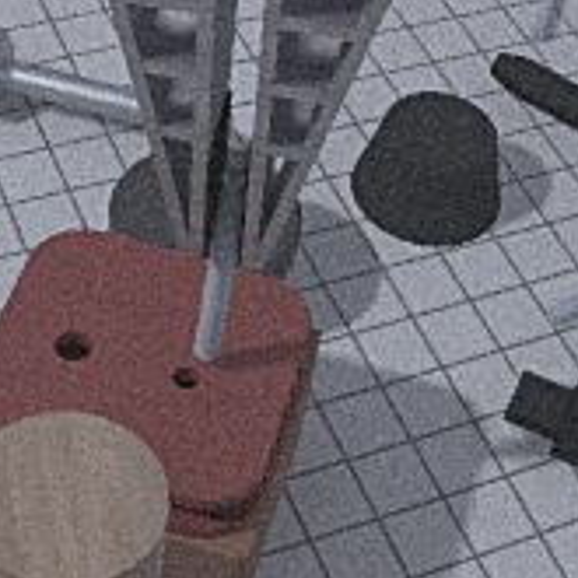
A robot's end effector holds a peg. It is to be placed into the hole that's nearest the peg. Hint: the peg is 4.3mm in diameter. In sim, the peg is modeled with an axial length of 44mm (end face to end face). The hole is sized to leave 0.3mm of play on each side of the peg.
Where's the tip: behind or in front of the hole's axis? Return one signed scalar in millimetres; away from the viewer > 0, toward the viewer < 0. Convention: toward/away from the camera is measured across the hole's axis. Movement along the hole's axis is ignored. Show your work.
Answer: Tip at (206, 353), hole at (186, 378)
Gap along the axis ≈ 3.6 mm
Pushed straight in, it lands at (205, 365)
Its miss has a component of 14.5 px away from the viewer
Scale that way ≈ 4.54 px/mm
Offset = 14.5 / 4.54 = 3.2 mm
=> +3.2
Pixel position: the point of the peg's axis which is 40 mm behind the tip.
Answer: (234, 191)
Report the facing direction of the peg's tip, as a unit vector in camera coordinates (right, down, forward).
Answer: [-0.06, 0.69, 0.72]
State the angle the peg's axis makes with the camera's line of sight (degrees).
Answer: 39°
